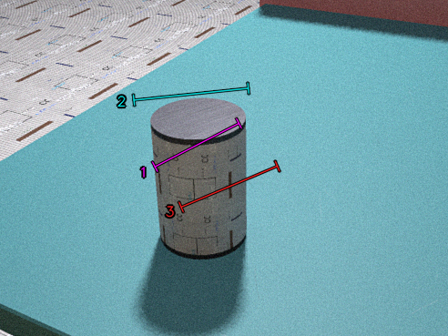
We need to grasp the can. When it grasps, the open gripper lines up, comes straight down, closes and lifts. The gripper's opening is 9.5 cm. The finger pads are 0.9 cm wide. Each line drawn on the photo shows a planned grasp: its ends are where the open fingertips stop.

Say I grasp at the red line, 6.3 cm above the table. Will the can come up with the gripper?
No
